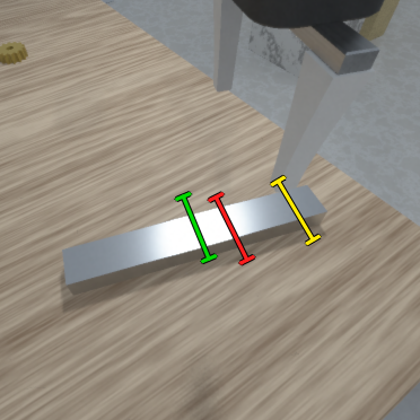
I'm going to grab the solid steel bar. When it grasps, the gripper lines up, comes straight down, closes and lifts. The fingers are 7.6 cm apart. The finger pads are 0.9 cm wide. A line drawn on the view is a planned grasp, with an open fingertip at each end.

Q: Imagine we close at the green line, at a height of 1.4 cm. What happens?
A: It's held firmly, and lifts cleanly.
